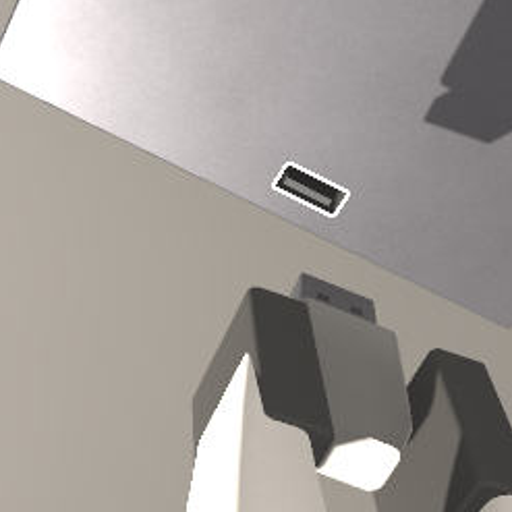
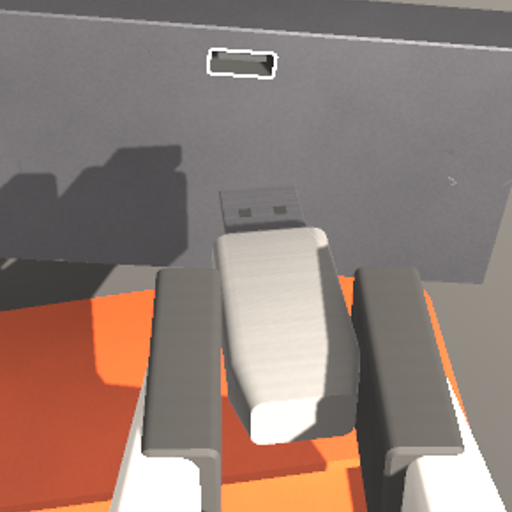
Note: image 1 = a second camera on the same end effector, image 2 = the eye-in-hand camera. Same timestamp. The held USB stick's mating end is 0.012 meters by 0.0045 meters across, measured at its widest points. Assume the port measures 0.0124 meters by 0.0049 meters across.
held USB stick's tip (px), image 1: (331, 297)
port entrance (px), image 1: (311, 189)
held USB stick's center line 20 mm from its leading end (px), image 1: (336, 369)
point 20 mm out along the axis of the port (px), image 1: (321, 241)
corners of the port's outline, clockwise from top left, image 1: (288, 163), (347, 193), (332, 215), (274, 186)
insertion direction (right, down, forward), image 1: [0.02, -0.56, 0.83]
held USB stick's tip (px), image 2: (257, 198)
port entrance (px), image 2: (241, 63)
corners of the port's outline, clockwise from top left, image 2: (211, 50), (274, 55), (271, 76), (209, 71)
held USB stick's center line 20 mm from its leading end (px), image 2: (277, 295)
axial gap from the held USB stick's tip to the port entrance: 39.0 mm
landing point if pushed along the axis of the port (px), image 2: (245, 65)
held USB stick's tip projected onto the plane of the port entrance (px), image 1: (308, 186)

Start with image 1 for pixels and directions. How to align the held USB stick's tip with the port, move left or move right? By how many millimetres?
0.3 mm right

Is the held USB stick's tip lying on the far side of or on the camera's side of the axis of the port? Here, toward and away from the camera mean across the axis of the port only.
camera's side

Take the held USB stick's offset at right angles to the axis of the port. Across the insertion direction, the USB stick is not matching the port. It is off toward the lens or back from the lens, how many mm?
Toward the lens, 0.7 mm.

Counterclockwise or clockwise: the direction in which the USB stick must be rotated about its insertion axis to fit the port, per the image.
clockwise

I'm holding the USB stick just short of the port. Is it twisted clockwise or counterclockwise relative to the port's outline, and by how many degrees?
Counterclockwise, 6 degrees.

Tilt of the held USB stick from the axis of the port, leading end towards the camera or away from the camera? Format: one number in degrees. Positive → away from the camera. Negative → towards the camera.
3
